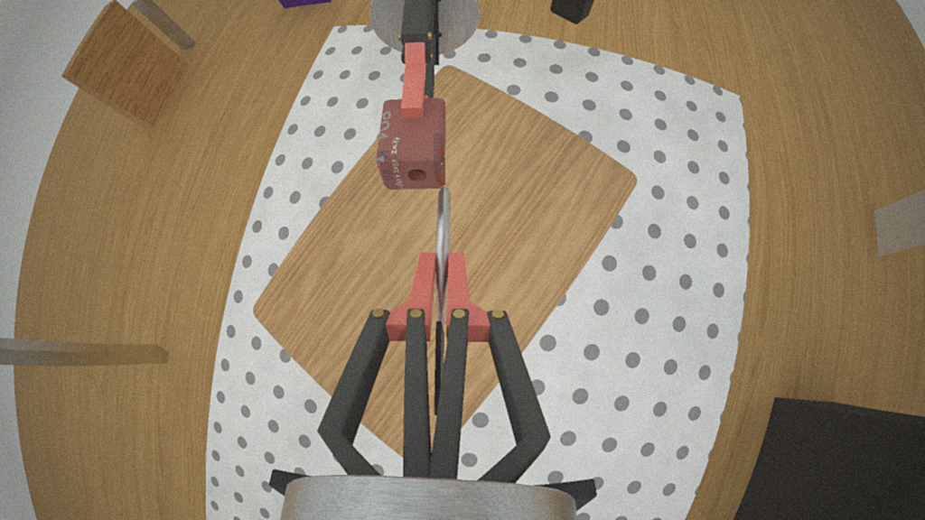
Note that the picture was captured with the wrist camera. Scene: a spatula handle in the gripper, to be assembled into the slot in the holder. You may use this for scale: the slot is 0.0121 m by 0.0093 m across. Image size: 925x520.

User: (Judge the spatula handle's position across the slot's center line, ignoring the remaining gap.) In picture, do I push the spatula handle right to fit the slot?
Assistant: No
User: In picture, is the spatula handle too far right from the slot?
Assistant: Yes
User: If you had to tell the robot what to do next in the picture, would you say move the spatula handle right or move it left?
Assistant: I'd say move it left.
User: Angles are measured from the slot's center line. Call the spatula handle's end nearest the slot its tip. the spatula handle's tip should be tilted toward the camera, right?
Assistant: yes
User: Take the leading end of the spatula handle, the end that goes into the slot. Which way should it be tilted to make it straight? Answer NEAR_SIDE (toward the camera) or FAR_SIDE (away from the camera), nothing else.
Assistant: NEAR_SIDE
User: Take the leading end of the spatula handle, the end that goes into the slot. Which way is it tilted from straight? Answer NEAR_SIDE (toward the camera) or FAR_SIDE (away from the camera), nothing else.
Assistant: FAR_SIDE
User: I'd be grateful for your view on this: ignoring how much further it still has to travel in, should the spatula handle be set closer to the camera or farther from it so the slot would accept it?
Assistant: closer
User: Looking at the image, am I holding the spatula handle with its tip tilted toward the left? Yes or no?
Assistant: No
